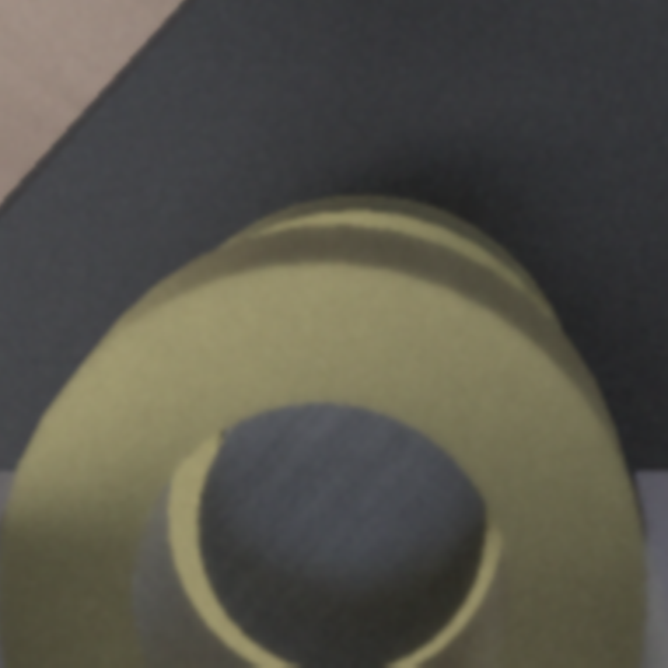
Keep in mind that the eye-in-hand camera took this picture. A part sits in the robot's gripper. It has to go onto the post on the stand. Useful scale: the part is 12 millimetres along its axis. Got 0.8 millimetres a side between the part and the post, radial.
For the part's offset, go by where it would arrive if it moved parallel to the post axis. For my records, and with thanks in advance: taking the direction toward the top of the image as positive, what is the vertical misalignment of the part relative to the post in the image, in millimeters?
+2.0 mm
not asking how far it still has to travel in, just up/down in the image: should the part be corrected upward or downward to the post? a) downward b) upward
a
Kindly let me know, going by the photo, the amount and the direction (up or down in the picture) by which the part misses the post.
Up, 2.0 mm
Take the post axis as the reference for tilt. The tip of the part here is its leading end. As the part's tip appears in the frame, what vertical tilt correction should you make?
Tip tilted down
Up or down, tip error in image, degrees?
Up 3°
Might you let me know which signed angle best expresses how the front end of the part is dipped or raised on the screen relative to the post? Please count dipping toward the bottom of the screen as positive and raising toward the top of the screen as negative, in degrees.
-3°
